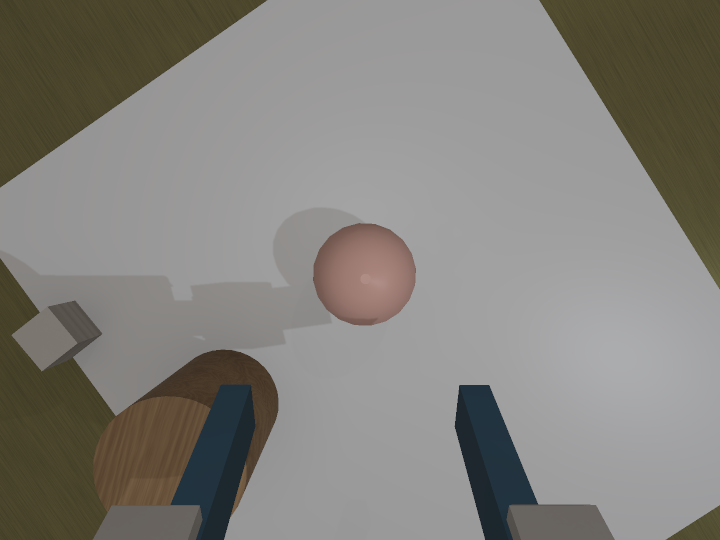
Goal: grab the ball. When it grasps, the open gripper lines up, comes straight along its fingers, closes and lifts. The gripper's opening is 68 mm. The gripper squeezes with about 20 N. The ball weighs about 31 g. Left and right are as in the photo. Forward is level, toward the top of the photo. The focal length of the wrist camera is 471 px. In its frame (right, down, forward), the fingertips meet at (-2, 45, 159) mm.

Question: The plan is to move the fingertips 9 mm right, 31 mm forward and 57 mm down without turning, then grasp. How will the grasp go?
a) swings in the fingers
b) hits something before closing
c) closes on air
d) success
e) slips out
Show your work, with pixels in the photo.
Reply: Open fingertips: (299, 292) and (449, 293)
Their height above the table: 25 mm
Way in: clear.
The fingers overlap it by 19 mm from their tips.
Width at the pads: 44 mm
Once gripped, the pads press on it about 10° from head-on.
Weight: about 31 g
Center of mass: (364, 274)
The pads can hold that.
Answer: d

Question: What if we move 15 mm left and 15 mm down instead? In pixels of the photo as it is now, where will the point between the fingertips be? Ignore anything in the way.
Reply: (315, 389)

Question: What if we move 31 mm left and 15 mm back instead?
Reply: (264, 447)

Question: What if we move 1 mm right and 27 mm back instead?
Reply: (357, 481)

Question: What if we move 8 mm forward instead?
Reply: (355, 379)

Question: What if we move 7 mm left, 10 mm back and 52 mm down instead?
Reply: (338, 385)

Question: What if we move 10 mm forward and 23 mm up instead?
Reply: (355, 397)

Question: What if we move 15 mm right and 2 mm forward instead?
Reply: (398, 396)

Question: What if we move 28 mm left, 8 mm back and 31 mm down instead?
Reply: (286, 395)
